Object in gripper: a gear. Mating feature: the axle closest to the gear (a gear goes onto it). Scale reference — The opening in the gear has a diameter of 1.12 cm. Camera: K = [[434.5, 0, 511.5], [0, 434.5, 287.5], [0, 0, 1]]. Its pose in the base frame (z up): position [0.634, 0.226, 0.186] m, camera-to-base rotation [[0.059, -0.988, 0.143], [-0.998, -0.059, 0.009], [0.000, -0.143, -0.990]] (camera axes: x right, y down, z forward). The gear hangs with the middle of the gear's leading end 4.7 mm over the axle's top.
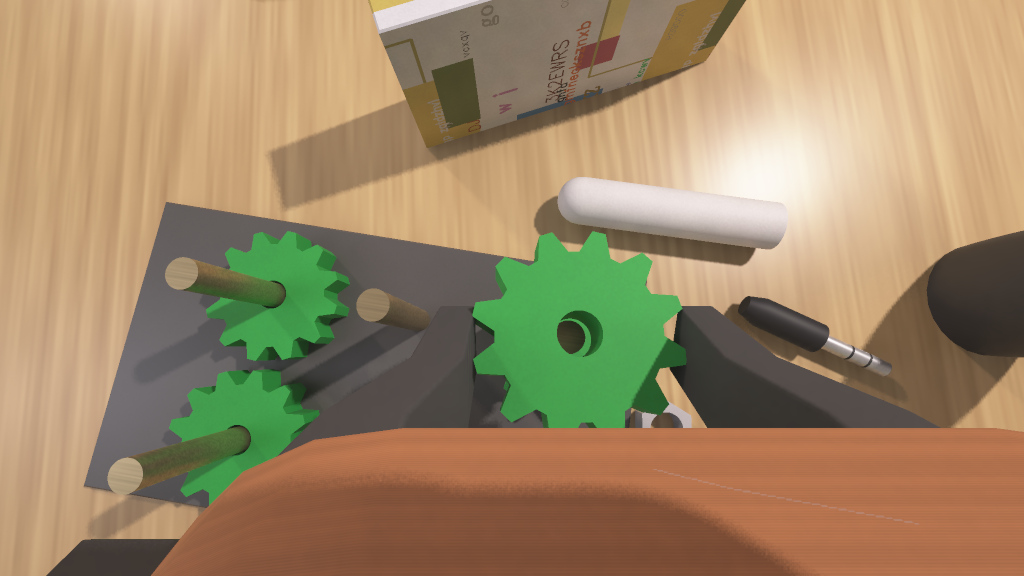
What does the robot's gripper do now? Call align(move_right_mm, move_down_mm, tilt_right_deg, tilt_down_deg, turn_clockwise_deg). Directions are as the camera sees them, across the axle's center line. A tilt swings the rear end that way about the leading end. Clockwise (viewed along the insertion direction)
align(0.1, -0.7, -2, 4, 0)
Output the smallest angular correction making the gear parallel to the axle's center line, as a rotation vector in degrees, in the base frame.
[-2, -4, 0]
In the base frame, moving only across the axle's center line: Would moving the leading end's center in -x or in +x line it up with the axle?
+x
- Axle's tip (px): [568, 337]
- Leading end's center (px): [570, 339]
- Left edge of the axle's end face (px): [551, 337]
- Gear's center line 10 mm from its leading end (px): [577, 335]
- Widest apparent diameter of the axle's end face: 34 px
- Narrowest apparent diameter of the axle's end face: 33 px
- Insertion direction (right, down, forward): [0.00, 0.14, 0.99]
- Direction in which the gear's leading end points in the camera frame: [-0.04, 0.22, 0.98]
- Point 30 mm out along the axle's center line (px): [586, 332]
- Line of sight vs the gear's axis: 11°
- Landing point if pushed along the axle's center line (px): [568, 339]
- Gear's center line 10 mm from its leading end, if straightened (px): [575, 338]
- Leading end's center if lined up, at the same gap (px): [570, 336]
